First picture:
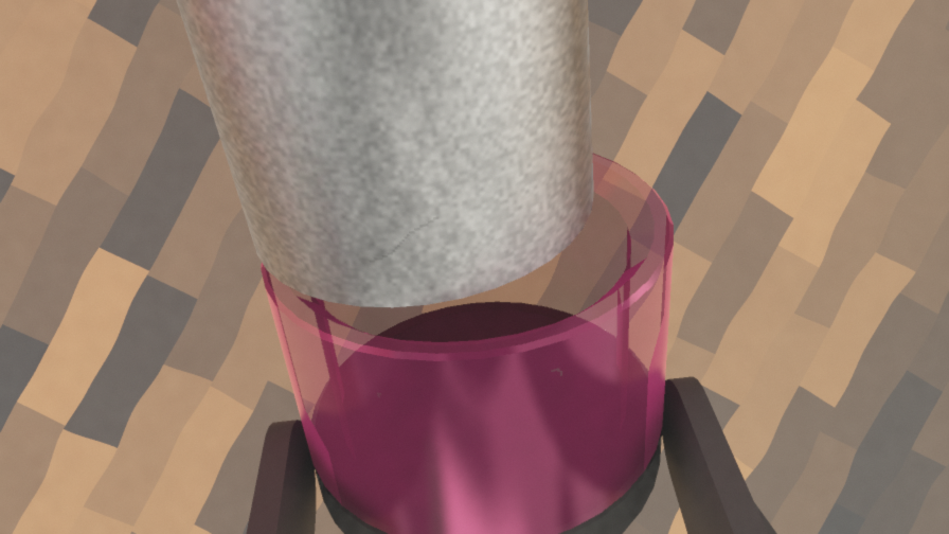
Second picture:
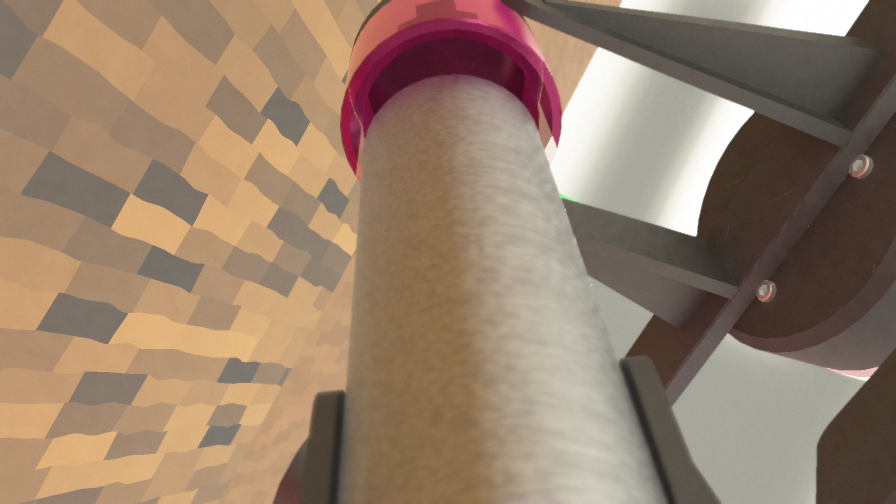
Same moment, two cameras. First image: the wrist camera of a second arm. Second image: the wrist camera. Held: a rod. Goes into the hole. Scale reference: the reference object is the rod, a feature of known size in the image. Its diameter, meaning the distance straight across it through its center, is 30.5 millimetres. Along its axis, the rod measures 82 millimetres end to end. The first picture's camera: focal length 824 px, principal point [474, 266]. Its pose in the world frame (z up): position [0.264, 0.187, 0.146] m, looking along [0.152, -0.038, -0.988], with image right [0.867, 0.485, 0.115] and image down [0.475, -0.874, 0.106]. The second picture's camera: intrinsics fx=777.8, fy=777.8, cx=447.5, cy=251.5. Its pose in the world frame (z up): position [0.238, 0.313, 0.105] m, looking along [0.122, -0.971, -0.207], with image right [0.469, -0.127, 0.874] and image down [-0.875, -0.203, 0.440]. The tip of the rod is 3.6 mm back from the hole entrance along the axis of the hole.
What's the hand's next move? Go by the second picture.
Tilt the rod's tail end 2° closer to the camera, pivoting on its leading end. Move the rod 0.5 mm right and 3.8 mm closer to the camera. Then push it straight in.
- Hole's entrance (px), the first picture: [465, 224]
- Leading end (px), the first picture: [423, 202]
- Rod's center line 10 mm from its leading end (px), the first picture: [405, 99]
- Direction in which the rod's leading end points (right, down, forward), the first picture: [0.11, 0.81, 0.57]
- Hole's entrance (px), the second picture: [451, 130]
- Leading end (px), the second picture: [452, 159]
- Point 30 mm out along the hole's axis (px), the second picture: [462, 216]
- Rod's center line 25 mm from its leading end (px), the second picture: [462, 240]
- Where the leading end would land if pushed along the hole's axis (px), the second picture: [451, 150]
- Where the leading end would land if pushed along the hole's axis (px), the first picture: [427, 236]
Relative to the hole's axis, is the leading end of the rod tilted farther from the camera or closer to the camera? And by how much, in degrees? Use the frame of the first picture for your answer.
1° farther
